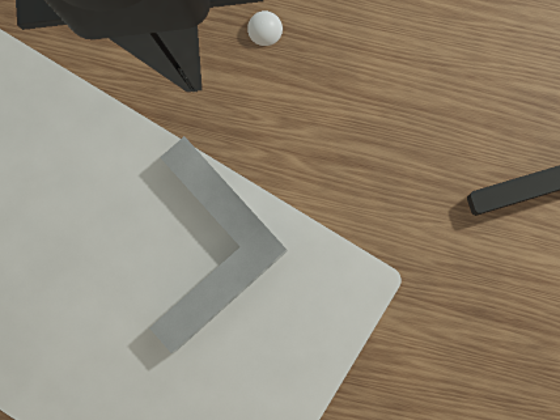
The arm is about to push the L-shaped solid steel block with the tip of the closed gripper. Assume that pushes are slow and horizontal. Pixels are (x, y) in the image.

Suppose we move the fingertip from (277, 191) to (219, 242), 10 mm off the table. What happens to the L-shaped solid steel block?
It slides along with almost no turn.
